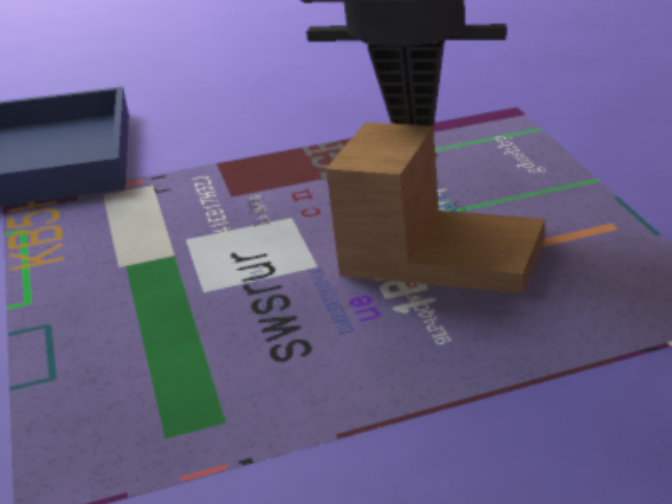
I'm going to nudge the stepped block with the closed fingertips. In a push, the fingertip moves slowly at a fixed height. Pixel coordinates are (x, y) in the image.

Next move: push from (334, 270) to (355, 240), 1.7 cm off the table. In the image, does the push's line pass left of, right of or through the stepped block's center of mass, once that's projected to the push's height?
Left of it

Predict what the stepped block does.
It slides, and turns clockwise by about 10° (seen from above).
